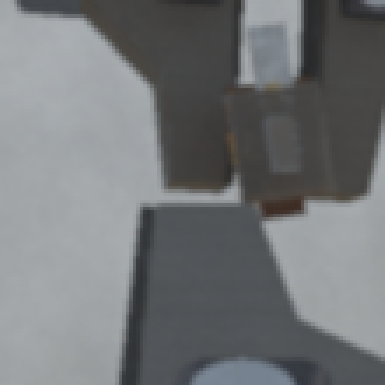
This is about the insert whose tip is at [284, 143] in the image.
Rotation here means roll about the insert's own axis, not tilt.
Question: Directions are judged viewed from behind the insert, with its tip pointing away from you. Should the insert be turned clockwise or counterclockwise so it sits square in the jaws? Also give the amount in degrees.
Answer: 13.1° counterclockwise

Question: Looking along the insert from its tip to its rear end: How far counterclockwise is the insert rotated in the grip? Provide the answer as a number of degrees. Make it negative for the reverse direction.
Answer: 13.1

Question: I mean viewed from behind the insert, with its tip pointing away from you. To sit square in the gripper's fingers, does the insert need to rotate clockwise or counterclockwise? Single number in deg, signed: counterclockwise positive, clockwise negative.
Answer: 13.1
